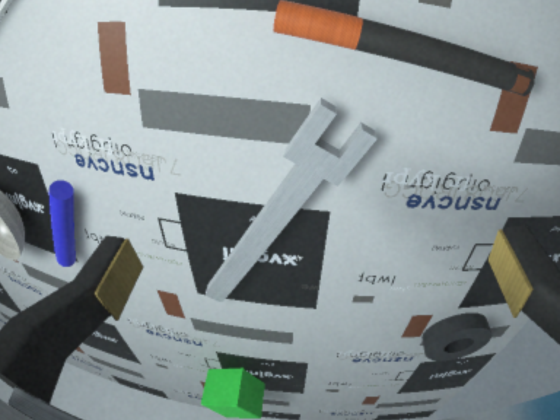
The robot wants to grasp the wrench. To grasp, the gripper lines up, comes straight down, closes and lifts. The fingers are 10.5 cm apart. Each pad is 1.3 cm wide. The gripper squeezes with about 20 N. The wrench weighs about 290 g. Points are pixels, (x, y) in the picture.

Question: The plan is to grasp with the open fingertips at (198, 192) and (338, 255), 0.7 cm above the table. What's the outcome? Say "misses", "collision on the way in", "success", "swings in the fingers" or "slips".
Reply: success
